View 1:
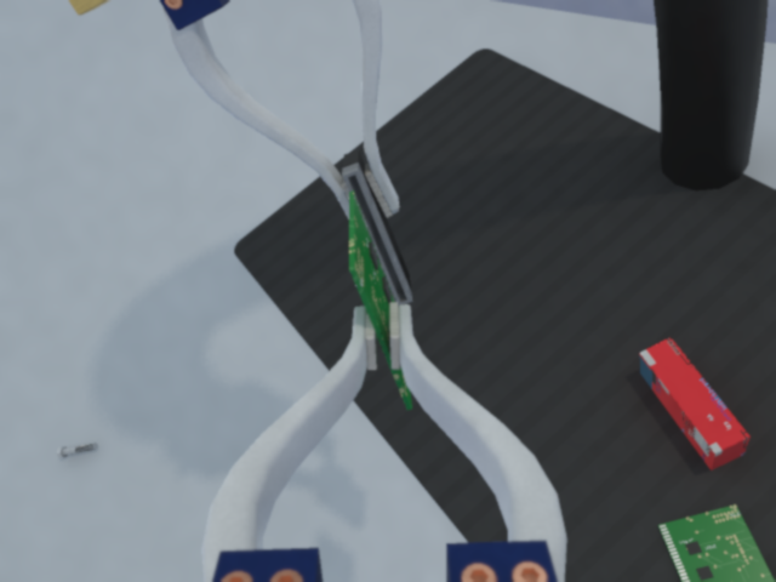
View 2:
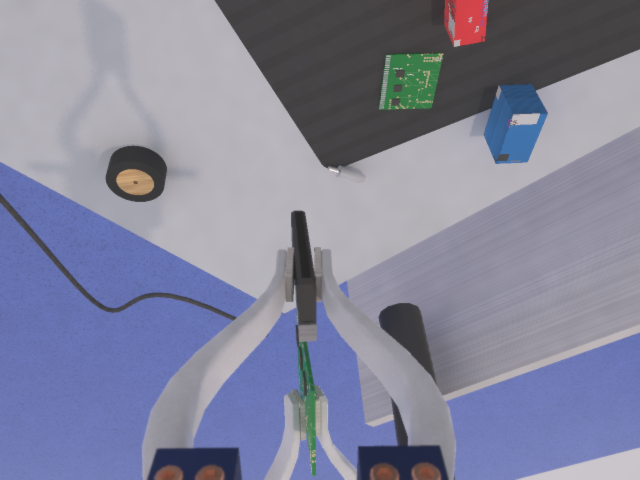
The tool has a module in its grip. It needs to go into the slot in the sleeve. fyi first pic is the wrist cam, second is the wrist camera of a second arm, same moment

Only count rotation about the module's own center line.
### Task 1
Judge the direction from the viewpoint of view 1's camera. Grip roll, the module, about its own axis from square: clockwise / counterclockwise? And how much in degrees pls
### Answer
counterclockwise, 15.1°
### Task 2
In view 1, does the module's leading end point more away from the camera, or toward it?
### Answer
away
